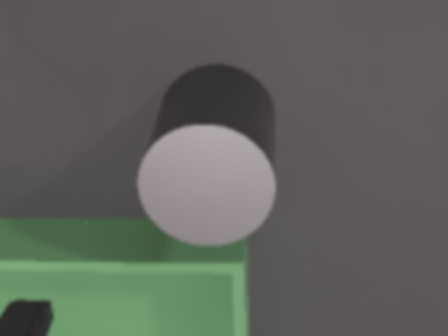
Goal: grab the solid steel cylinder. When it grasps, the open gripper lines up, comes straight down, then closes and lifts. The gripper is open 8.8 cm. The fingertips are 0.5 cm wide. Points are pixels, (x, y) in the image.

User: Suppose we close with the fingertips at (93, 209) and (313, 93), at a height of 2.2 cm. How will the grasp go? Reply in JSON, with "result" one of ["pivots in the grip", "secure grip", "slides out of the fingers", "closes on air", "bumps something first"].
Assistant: {"result": "secure grip"}
